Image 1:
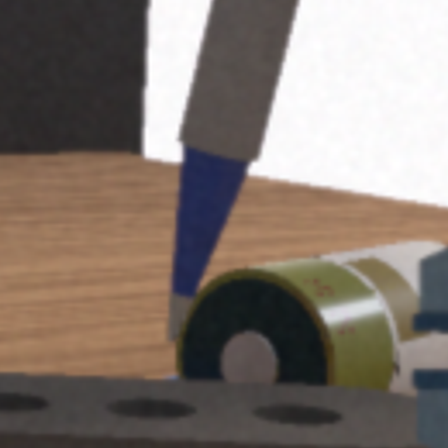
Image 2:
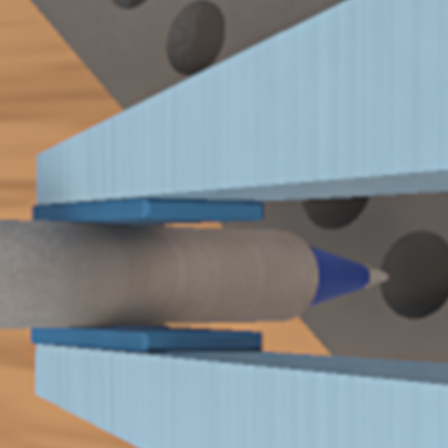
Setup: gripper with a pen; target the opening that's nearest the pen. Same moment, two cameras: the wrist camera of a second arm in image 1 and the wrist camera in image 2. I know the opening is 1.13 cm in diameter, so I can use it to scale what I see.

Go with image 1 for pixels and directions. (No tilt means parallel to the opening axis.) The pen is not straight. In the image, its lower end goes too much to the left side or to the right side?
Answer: left

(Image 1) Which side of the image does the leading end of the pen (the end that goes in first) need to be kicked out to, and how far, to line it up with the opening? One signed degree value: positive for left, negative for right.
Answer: -11°

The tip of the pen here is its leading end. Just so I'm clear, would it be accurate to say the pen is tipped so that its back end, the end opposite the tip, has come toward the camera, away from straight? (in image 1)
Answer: Yes

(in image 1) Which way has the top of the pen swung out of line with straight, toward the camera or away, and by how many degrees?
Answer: Toward the camera, 2°

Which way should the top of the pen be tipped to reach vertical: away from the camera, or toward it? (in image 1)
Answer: away

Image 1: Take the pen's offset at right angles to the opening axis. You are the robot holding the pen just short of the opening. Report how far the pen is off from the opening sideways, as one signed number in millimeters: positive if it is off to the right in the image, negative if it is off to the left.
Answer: +2.0 mm
